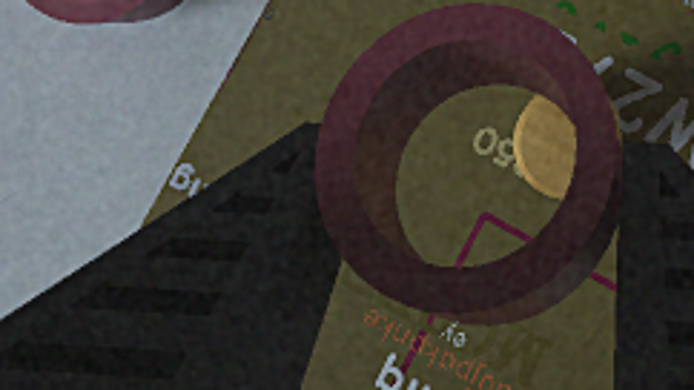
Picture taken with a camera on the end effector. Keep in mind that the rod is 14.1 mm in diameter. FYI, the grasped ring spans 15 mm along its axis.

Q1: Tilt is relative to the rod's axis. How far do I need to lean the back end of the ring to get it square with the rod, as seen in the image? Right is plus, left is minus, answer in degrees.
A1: 4°
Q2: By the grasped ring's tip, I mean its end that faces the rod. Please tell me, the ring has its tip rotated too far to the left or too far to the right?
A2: Too far to the right.
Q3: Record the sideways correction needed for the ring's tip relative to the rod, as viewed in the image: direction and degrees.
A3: Left, 4°
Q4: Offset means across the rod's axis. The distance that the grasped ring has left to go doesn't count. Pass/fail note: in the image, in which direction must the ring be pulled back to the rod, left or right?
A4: Right
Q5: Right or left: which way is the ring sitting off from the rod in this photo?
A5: left
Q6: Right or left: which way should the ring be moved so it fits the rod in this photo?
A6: right
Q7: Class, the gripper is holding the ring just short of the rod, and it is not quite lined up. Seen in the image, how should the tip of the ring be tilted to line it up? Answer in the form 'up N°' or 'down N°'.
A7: up 19°
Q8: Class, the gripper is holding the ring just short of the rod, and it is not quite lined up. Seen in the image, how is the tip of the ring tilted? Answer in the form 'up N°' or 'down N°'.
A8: down 19°
